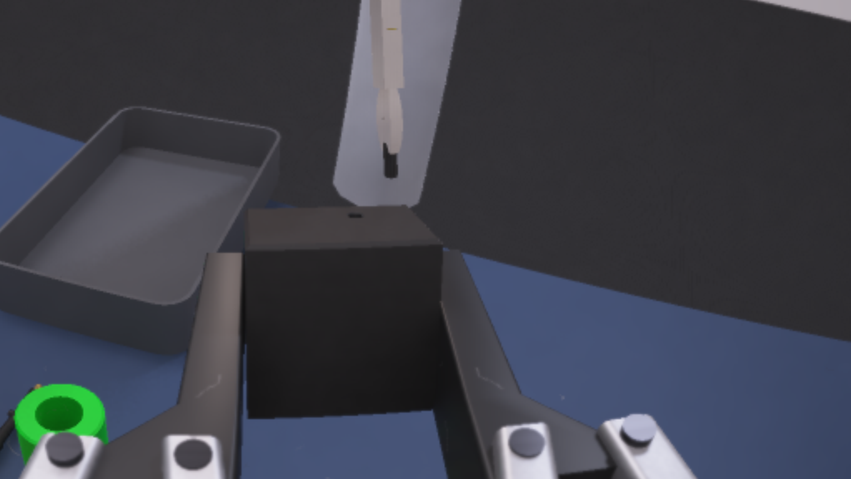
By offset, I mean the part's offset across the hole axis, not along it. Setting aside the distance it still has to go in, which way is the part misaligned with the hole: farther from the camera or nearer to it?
Farther

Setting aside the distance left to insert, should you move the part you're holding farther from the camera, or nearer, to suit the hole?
Nearer

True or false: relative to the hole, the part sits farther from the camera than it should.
True

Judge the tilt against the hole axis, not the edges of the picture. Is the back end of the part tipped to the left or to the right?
left

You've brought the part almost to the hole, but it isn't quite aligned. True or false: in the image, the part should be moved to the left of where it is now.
True

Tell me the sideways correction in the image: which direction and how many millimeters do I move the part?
Left, 6 mm

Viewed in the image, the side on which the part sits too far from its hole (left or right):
Right
